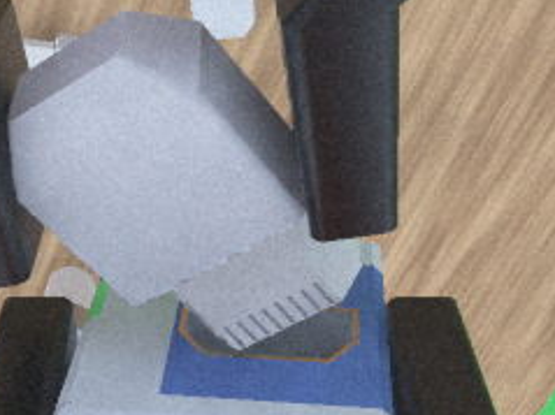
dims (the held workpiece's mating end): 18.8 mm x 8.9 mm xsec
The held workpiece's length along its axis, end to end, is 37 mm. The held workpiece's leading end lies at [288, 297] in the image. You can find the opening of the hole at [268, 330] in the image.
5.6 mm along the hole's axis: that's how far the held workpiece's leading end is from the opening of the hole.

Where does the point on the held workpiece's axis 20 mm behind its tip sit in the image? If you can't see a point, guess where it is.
[177, 181]

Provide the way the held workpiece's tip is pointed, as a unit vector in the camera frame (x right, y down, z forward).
[0.58, 0.65, 0.49]

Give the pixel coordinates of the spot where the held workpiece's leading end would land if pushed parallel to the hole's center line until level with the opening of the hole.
[286, 338]

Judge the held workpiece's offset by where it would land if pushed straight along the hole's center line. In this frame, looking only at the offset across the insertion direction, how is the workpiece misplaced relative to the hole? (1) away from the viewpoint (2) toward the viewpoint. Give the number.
2

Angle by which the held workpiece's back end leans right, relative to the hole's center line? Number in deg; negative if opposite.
-35

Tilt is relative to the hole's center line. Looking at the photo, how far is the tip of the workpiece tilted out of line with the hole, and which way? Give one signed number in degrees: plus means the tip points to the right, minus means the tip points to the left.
35°

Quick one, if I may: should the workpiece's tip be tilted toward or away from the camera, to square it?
Toward
